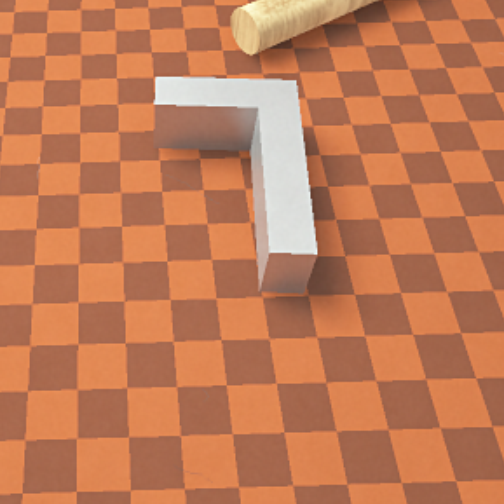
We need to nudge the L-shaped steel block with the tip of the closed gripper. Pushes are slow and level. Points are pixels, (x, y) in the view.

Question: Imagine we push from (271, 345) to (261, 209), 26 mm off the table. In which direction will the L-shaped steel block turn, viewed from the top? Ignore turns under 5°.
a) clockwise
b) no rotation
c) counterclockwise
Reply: b
